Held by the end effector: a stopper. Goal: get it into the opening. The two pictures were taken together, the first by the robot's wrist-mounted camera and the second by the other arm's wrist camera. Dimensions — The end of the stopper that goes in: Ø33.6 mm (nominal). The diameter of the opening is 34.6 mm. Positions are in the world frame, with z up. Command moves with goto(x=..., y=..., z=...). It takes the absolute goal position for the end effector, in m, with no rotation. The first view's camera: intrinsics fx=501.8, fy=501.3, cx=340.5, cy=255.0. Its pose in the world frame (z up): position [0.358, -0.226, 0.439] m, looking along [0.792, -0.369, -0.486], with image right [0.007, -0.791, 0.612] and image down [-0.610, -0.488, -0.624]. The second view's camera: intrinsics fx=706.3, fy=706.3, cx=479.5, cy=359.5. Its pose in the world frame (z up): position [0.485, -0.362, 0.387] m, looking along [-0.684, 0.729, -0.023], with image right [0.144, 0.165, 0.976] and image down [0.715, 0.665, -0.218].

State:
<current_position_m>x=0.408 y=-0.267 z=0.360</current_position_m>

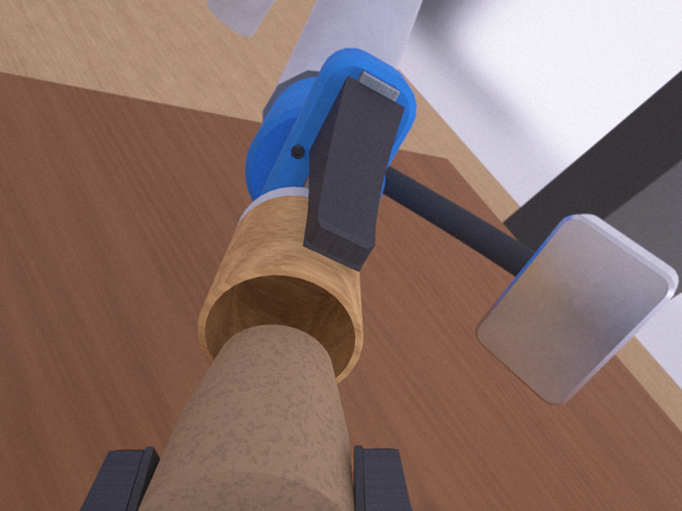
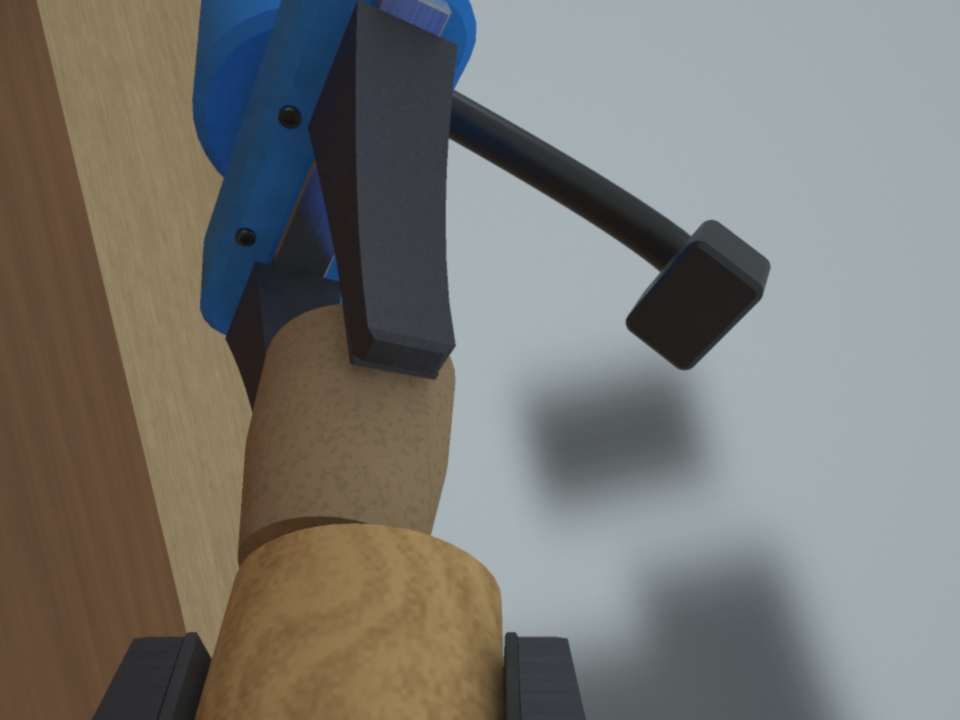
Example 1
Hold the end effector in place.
goto(x=0.408, y=-0.267, z=0.360)
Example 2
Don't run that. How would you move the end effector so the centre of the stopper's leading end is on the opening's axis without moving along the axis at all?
goto(x=0.409, y=-0.264, z=0.366)
